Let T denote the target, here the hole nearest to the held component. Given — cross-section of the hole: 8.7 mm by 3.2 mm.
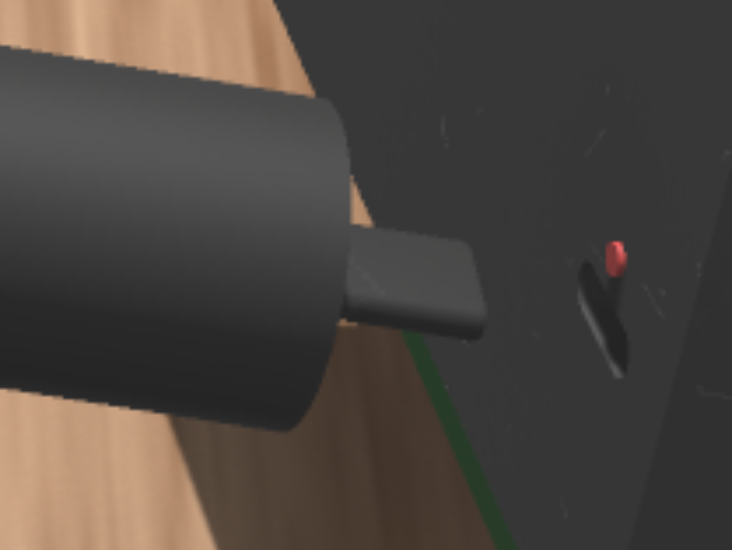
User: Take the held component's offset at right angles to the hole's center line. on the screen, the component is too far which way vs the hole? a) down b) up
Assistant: b

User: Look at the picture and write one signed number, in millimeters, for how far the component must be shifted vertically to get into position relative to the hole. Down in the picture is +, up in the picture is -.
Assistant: +1.7 mm

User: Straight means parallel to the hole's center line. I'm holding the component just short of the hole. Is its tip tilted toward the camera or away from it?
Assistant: Toward the camera.

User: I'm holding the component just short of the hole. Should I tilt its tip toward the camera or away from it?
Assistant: Away from the camera.

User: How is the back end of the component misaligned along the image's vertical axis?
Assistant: Tilted up

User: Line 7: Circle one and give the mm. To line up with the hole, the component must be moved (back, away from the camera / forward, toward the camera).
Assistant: Back, away from the camera, 3.2 mm

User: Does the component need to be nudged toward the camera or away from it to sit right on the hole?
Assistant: Away from it
